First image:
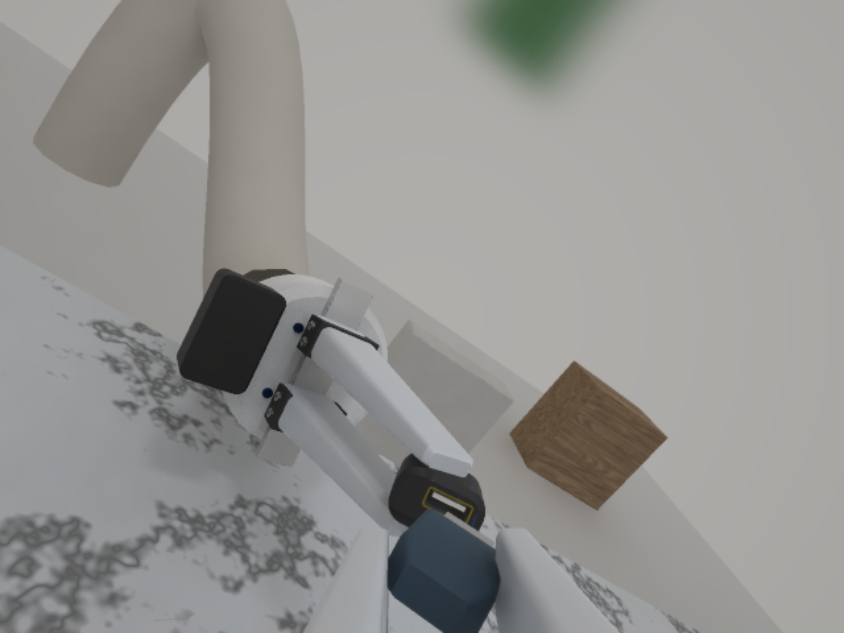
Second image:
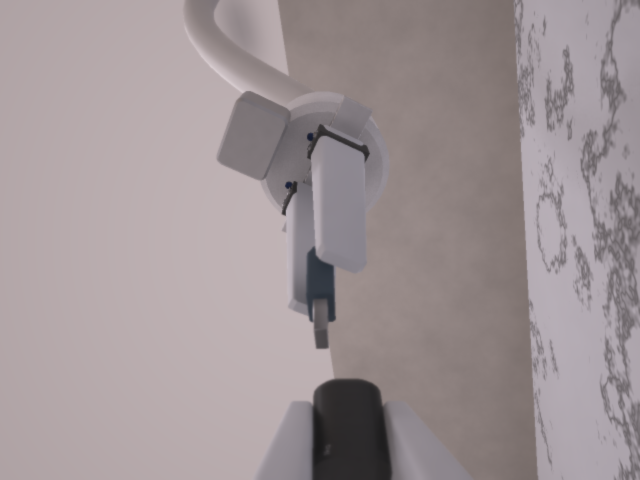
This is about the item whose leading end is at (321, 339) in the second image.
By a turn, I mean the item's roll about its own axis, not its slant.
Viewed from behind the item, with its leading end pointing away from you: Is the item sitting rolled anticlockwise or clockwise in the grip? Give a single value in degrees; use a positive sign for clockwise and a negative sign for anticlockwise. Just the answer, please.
29
